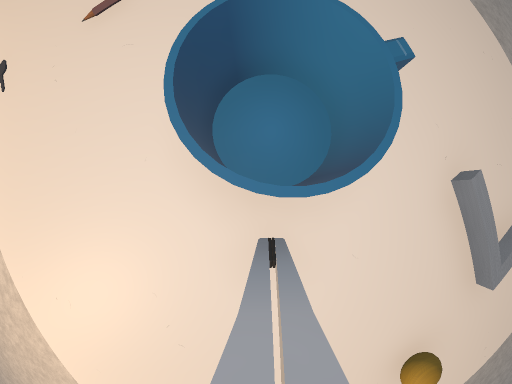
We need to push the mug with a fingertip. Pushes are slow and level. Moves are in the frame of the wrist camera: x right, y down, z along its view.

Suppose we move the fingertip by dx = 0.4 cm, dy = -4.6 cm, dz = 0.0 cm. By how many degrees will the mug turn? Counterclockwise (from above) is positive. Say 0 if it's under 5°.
0

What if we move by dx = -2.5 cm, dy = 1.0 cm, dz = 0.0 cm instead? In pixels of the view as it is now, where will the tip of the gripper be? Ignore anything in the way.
(230, 256)

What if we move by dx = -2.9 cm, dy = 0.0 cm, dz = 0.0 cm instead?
(225, 240)
